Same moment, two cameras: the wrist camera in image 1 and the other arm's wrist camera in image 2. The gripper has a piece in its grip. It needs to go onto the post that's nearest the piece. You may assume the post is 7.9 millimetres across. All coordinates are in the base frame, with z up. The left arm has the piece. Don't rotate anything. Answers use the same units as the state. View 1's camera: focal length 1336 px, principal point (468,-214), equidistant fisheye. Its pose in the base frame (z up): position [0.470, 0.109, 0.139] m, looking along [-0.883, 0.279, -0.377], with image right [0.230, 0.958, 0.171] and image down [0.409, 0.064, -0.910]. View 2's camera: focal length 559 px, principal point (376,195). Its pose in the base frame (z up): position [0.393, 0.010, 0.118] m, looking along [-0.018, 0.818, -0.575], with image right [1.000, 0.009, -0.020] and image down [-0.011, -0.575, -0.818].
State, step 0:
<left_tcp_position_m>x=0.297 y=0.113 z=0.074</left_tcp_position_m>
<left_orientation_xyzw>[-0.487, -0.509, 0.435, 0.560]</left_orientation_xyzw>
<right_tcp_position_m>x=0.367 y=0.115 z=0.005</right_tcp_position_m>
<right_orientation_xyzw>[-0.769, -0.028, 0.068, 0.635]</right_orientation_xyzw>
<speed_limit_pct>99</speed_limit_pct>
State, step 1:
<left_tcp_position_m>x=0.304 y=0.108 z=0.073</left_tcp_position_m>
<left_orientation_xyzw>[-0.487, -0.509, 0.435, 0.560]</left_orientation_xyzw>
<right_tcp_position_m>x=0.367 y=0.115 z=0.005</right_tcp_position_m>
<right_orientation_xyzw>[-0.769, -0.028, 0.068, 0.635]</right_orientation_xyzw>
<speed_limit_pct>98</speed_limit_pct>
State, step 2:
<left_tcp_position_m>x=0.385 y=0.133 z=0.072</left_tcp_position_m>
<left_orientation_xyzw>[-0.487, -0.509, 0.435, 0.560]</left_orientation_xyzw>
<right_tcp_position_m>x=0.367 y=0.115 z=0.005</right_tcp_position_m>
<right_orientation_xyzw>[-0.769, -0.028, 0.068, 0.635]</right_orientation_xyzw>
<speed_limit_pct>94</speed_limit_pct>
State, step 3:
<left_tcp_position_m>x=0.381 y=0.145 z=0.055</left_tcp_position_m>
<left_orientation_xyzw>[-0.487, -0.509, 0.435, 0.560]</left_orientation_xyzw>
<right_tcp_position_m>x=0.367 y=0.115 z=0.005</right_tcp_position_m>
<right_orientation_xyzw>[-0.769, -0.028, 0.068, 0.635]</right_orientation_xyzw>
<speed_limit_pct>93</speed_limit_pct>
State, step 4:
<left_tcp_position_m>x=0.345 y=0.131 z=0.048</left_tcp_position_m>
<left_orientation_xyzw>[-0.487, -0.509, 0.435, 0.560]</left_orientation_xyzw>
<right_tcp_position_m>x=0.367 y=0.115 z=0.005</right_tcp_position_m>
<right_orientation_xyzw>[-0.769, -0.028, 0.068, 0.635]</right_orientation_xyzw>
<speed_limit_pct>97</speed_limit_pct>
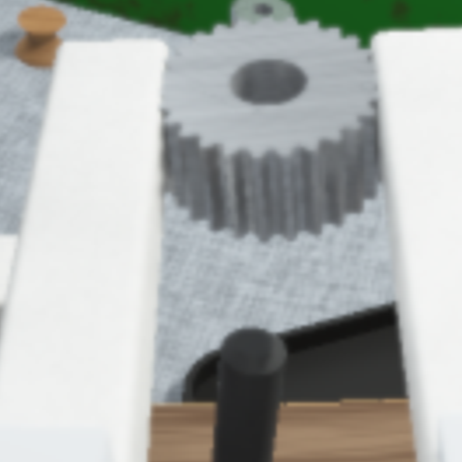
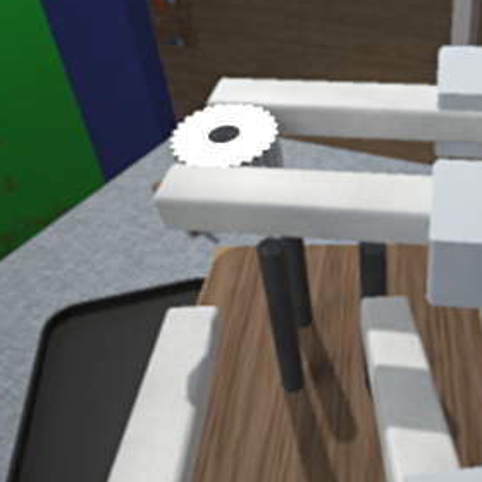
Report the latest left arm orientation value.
[-0.487, -0.509, 0.435, 0.560]
